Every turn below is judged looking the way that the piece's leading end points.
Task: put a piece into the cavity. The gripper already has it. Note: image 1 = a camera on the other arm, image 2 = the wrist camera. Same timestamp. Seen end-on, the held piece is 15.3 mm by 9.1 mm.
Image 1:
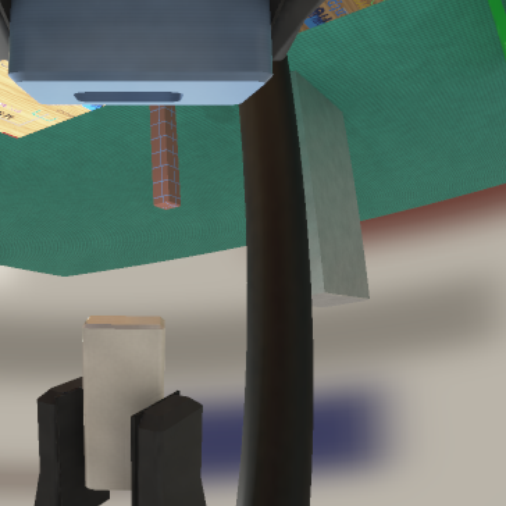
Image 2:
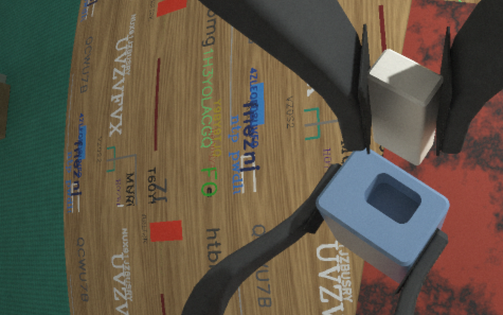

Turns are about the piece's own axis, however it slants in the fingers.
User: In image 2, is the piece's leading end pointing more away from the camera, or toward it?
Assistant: away

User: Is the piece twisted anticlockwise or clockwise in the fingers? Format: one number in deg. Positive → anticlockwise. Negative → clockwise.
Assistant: -30.2
